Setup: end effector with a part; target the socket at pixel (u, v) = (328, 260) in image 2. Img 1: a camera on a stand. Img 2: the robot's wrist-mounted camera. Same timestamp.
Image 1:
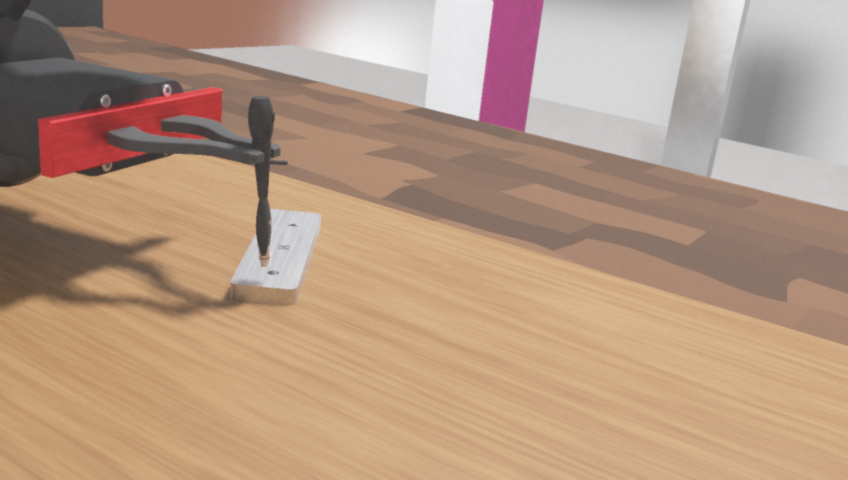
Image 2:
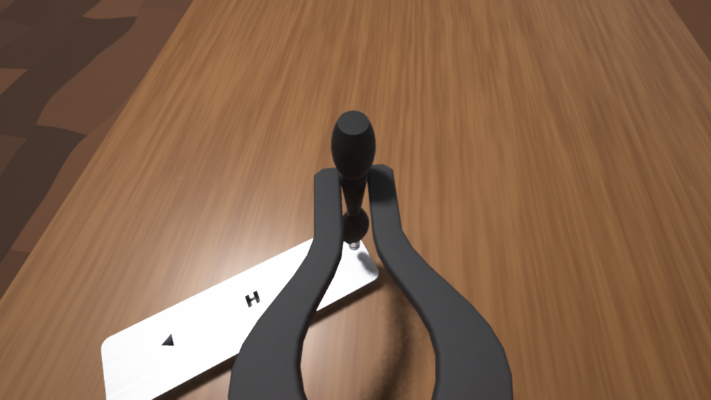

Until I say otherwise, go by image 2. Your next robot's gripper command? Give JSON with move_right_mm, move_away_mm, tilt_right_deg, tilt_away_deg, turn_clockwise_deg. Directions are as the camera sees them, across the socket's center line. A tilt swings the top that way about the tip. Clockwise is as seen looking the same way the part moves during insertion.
{"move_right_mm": -10.4, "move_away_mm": -0.9, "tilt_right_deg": -2, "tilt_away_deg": 3, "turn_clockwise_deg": 0}
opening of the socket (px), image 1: (273, 272)
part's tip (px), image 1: (264, 265)
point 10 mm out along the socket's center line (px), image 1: (274, 249)
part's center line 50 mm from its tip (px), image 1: (261, 137)
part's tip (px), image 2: (354, 245)
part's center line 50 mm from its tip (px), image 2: (353, 166)
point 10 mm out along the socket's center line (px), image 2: (325, 250)
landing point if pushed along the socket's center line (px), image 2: (355, 252)
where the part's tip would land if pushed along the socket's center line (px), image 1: (264, 282)
